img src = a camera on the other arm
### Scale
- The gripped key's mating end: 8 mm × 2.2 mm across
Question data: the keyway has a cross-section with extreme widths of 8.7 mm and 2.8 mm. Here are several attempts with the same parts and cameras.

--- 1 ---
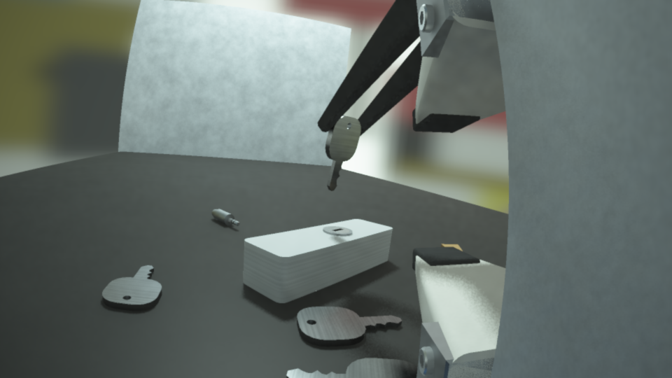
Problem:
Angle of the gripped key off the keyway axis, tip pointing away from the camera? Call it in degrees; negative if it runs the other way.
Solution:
5
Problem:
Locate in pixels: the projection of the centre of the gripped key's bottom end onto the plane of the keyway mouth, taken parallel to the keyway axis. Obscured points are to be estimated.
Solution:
(327,226)
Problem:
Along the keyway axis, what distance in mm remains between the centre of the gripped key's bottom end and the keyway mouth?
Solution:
23 mm

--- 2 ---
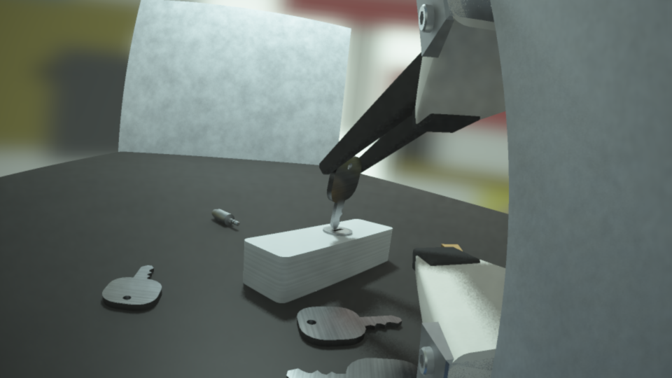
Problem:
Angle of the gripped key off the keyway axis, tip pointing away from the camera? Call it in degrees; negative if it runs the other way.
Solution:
13
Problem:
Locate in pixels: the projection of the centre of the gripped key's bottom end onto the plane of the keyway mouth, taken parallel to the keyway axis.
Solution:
(334,228)
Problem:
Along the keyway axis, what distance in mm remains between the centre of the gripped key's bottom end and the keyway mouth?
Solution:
1 mm

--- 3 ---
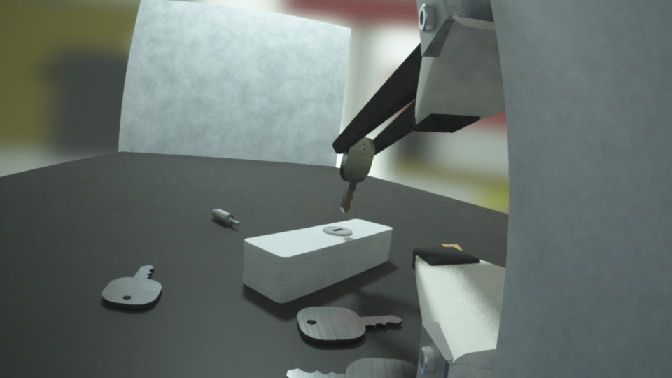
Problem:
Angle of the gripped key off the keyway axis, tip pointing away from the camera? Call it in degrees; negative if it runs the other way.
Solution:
4
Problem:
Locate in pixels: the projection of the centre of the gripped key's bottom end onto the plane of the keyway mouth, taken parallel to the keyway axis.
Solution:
(342,231)
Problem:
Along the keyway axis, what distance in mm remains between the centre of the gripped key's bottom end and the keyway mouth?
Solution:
12 mm

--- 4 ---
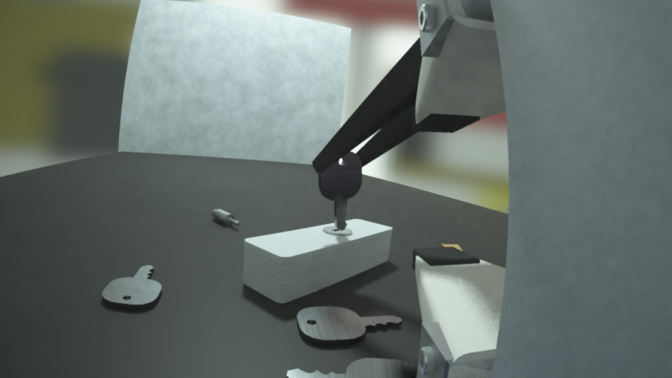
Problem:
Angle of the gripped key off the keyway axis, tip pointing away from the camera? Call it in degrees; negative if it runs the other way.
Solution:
7
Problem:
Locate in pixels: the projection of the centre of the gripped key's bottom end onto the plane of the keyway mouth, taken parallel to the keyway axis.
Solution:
(341,233)
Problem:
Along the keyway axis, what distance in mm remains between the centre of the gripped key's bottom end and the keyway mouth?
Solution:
2 mm

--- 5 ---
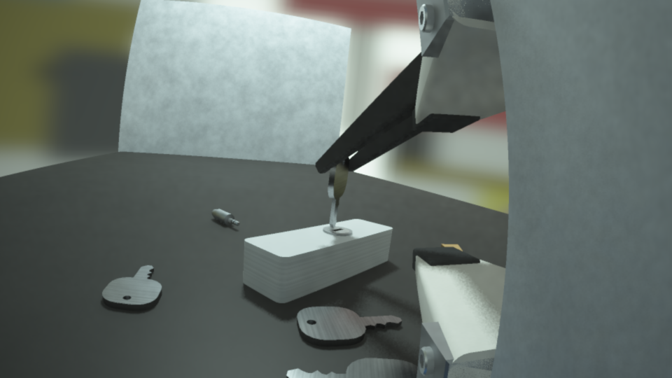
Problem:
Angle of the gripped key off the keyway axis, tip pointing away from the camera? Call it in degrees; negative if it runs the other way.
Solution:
4
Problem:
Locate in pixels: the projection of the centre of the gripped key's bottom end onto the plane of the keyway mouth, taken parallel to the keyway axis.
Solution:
(332,228)
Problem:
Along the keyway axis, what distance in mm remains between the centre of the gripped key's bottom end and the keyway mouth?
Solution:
1 mm
